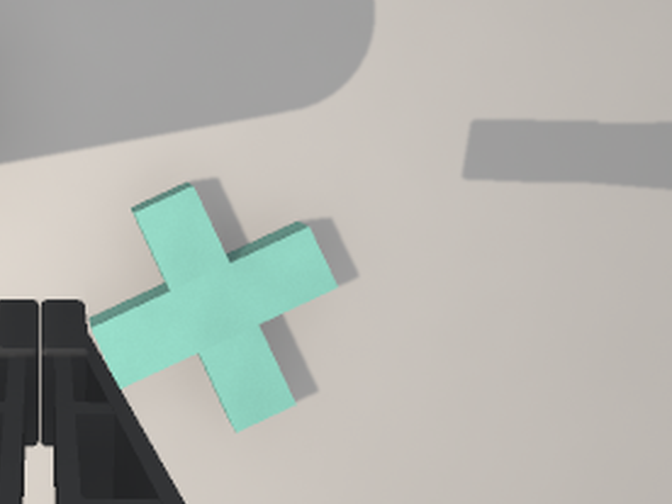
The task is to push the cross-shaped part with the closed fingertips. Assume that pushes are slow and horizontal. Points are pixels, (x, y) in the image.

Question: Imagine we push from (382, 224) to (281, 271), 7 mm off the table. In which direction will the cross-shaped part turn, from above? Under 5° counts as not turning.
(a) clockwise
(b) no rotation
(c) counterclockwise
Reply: b
